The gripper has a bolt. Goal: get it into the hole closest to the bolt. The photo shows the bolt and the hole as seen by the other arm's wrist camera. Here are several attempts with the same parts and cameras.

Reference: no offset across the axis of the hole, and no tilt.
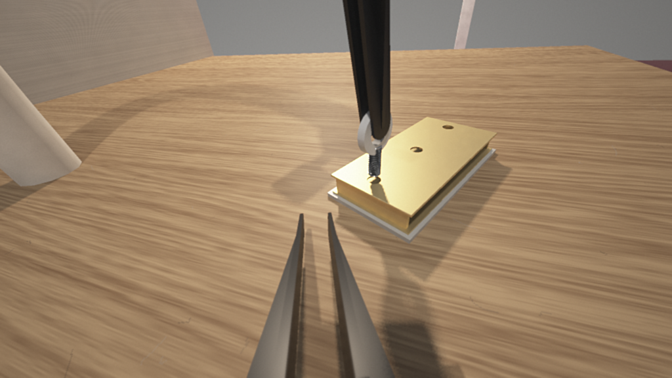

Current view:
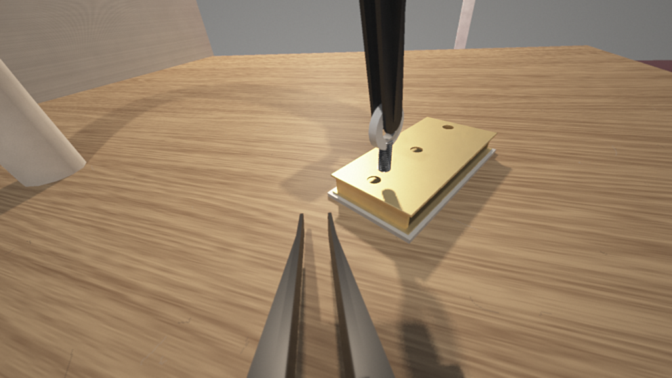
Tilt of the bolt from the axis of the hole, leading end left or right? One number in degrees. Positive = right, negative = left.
0
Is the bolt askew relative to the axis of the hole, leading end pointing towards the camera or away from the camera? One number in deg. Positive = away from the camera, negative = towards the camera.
0

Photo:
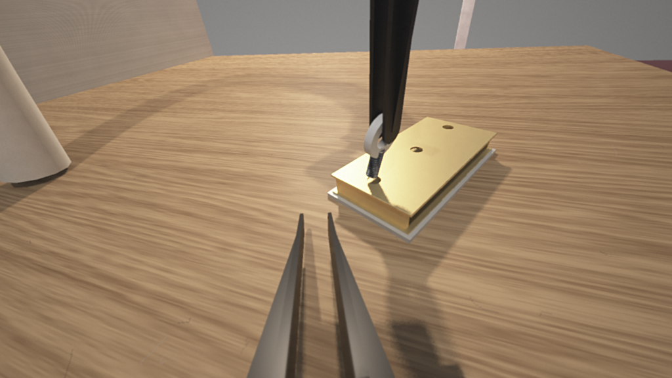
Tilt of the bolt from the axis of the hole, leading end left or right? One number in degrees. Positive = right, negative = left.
-11
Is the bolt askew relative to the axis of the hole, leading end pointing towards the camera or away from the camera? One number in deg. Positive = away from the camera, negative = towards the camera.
3

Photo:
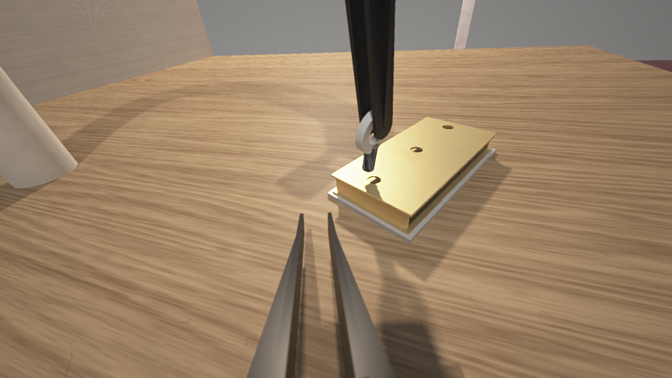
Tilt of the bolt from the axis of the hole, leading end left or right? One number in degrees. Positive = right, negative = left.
-6
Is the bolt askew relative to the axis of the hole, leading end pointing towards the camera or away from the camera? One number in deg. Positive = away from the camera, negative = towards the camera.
10
